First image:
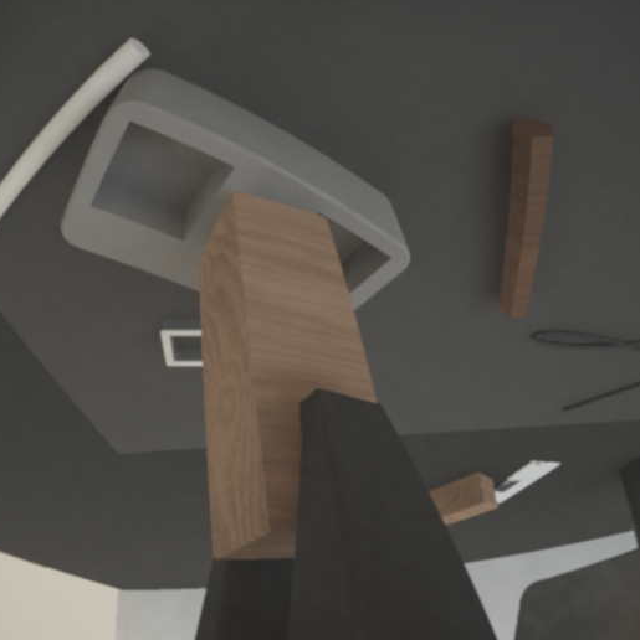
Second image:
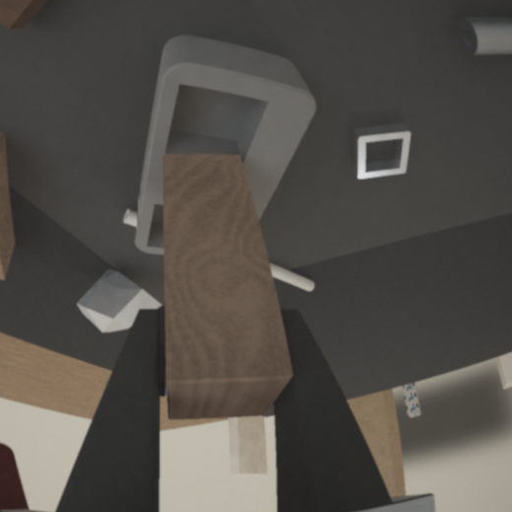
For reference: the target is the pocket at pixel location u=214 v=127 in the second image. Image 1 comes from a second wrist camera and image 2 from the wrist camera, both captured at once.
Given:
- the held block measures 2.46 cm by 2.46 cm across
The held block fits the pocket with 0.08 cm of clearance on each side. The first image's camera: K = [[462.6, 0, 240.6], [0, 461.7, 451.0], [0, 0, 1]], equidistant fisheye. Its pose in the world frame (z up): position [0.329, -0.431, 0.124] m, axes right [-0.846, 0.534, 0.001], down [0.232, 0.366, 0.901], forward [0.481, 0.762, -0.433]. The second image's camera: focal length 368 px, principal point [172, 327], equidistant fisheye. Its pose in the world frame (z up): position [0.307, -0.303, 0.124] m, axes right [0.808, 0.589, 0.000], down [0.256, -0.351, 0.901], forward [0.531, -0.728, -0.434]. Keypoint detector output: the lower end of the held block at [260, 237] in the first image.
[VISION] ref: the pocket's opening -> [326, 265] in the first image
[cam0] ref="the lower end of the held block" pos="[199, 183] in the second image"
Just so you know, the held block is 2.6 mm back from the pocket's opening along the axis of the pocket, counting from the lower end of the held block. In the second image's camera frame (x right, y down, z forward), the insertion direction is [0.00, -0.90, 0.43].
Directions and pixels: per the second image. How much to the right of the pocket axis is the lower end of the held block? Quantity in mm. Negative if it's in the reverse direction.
-6.5
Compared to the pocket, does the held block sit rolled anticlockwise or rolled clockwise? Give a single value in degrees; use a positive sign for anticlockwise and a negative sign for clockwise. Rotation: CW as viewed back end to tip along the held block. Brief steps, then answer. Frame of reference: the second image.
Across its tip, its midline runs from [165, 183] to [233, 183]
Matched to the pocket, that would run from [165, 178] to [232, 188]
So it's rolled about 10° anticlockwise
Answer: 10
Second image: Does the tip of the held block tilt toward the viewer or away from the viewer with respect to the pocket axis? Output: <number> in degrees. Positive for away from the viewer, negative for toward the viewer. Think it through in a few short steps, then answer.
If it were straight, the held block would be seen about 42° from end-on
It's seen about 37° from end-on
Its back end leans 42 - 37 = 5° toward the viewer, so its tip points away from the viewer
Answer: 5
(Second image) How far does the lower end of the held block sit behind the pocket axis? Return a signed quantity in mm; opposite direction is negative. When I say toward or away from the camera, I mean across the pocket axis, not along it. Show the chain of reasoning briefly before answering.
The second image: tip at [199, 183], pocket at [214, 127]
The first image: tip at [260, 237], pocket at [326, 265]
Let g be the gap along the axis, d the offset away from the second image's camera, and s the offset to the right in the second image
s ≈ -6.5 mm
In the second image it looks 18.5 mm out along the axis: 0.55 g + 0.83 d + 0.04 s = 18.5
In the first image it looks -10.0 mm out along the axis: 0.67 g - 0.36 d + 0.65 s = -10.0
Solving: g = 2.6 mm, d = 20.9 mm
Answer: 20.9
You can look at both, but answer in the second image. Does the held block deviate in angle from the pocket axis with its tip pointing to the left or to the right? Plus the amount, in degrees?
2° left
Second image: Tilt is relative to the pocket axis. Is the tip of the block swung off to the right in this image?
No.
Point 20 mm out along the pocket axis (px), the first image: [335, 317]
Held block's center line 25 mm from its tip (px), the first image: [271, 311]
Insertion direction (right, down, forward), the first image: [0.00, -0.90, 0.43]
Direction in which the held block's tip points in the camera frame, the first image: [-0.08, -0.92, 0.38]
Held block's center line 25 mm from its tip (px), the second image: [206, 233]
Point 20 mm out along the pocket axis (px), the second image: [219, 167]
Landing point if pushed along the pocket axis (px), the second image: [199, 178]
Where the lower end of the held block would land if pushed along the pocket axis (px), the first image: [259, 231]
